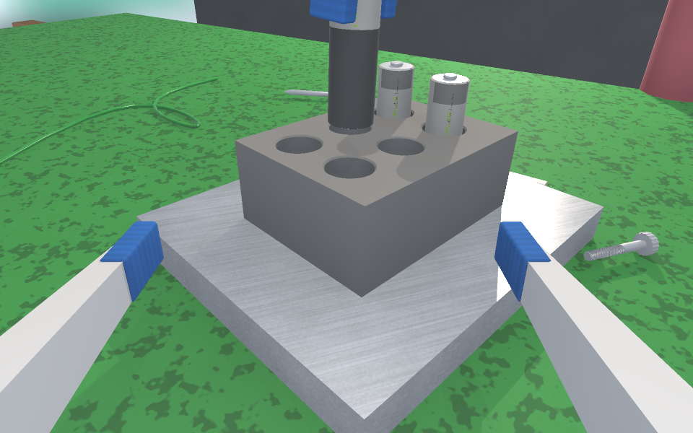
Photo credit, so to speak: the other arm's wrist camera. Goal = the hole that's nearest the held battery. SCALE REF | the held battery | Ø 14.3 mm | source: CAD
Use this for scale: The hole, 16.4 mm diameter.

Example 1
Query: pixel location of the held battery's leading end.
x=350, y=122
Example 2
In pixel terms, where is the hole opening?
x=349, y=166
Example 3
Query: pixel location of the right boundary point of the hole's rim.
x=375, y=166
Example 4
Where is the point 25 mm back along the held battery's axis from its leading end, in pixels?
x=354, y=37
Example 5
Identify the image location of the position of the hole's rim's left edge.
x=323, y=165
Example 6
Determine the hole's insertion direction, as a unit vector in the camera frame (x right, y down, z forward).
[-0.01, 0.86, 0.52]
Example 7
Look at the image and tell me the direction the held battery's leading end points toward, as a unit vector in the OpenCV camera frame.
[-0.04, 0.88, 0.48]
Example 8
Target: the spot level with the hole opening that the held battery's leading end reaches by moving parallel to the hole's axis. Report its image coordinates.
x=349, y=161
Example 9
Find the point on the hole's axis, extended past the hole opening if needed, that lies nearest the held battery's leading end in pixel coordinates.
x=350, y=126
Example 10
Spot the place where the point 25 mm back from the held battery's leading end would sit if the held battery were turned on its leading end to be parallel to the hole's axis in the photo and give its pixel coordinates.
x=351, y=38
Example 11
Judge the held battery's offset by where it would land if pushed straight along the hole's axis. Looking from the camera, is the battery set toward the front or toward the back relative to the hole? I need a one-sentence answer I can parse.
It is set toward the back.
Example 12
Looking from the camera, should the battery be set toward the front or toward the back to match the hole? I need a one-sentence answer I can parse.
It should be set toward the front.
